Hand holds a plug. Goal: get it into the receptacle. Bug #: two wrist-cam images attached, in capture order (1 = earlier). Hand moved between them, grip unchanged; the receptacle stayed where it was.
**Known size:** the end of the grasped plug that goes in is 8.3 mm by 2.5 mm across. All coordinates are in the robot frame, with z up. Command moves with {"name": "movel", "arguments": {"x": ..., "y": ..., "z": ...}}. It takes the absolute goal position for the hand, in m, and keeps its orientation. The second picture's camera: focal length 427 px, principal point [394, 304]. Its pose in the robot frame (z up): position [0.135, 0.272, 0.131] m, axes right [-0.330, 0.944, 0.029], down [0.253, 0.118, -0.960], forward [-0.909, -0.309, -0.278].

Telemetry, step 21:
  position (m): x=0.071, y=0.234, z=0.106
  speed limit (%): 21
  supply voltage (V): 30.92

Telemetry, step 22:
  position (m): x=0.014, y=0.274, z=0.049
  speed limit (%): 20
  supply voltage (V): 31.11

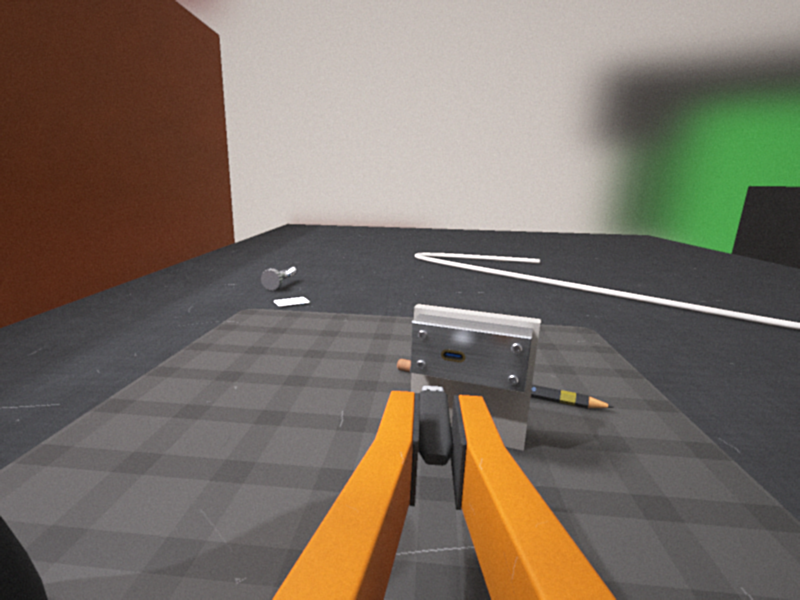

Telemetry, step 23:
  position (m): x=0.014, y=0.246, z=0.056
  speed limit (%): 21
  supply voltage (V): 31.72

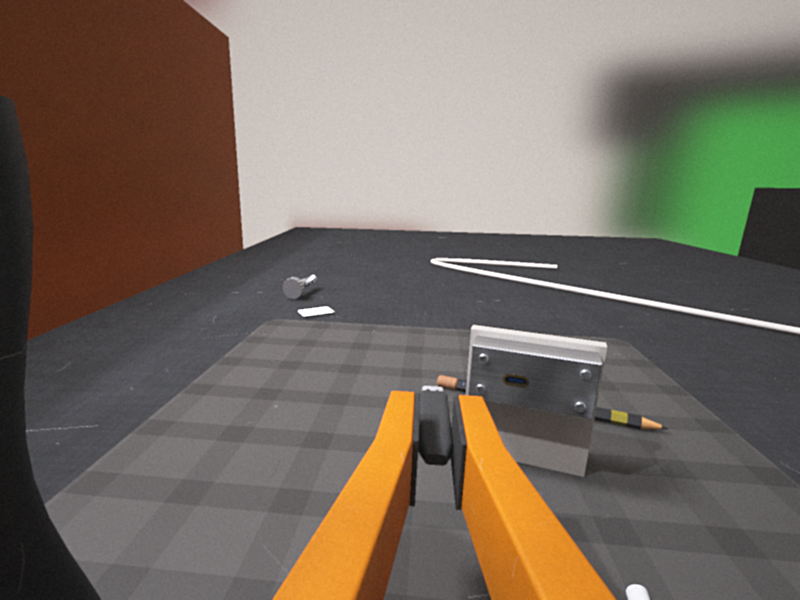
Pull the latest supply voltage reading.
31.72 V

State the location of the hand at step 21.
x=0.071, y=0.234, z=0.106

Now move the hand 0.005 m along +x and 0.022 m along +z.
{"name": "movel", "arguments": {"x": 0.019, "y": 0.246, "z": 0.078}}
